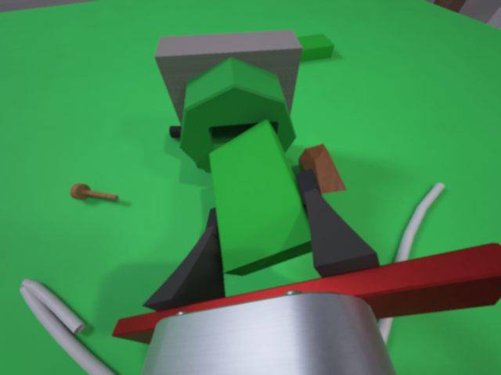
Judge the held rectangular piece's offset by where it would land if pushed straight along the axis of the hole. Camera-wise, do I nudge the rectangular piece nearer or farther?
nearer

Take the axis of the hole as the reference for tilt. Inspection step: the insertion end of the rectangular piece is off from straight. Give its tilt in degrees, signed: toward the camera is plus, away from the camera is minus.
-2°

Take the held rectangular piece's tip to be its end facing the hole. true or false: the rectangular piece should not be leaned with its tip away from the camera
true

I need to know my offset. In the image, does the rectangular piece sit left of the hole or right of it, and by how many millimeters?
Left of it, 2 mm

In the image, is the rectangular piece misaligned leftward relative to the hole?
Yes

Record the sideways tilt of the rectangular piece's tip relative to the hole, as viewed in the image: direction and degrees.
Left, 5°

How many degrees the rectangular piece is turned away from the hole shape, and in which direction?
28° counterclockwise

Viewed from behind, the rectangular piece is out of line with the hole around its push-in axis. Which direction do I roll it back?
Clockwise
